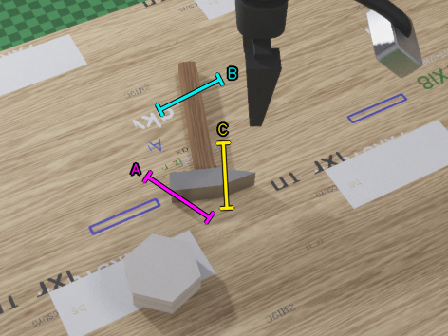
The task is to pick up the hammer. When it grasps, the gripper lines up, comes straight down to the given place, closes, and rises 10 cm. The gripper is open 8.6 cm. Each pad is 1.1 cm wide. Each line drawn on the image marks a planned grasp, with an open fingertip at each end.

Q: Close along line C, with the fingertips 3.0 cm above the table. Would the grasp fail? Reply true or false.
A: true
